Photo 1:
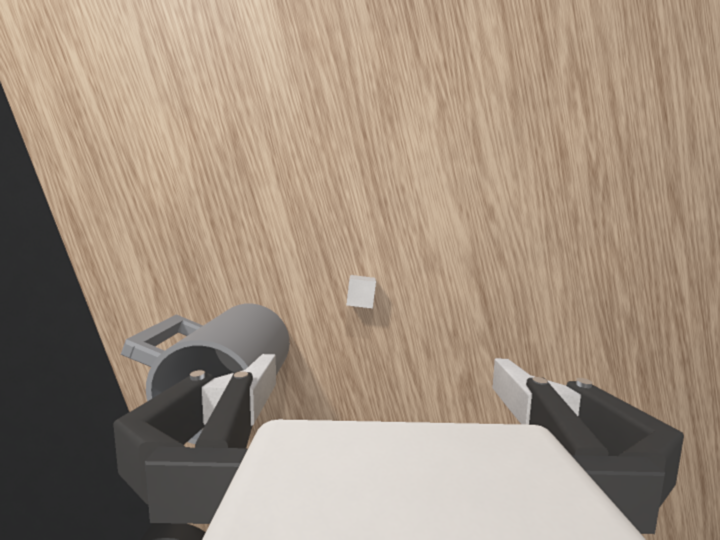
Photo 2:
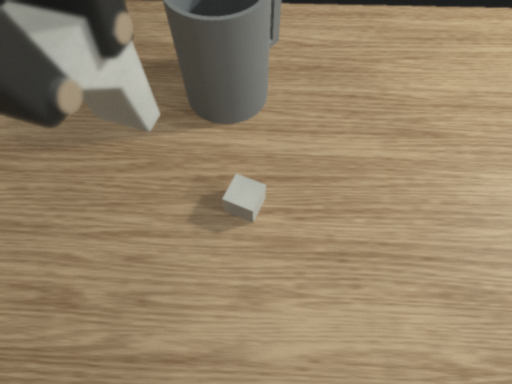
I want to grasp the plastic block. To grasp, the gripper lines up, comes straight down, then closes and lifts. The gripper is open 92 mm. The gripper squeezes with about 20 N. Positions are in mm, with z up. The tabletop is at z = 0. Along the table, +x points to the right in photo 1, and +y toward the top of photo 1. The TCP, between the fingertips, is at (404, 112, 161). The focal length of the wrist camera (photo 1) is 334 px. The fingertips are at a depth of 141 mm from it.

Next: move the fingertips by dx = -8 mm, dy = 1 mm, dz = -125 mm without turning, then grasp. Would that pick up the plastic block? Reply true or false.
false

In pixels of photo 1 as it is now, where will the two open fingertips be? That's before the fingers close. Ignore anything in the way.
(307, 299) and (423, 301)

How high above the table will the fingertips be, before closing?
36 mm

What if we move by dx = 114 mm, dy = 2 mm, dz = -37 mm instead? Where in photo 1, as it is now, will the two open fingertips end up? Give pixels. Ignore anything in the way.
(509, 336) and (684, 339)

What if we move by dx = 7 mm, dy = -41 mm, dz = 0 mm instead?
(294, 457) and (503, 461)

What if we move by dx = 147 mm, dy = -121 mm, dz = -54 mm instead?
(537, 513) and (683, 516)
